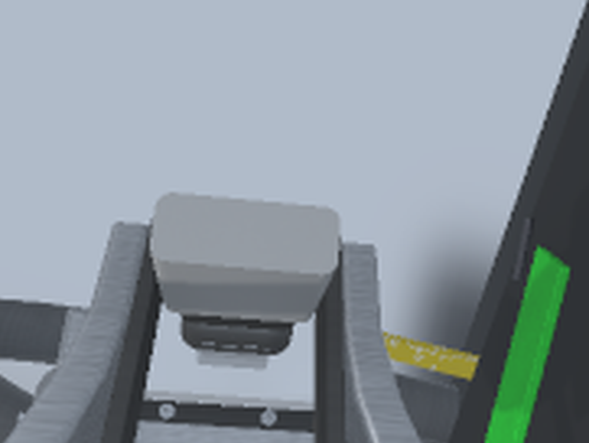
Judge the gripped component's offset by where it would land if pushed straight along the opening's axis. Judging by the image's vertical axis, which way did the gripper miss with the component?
Down
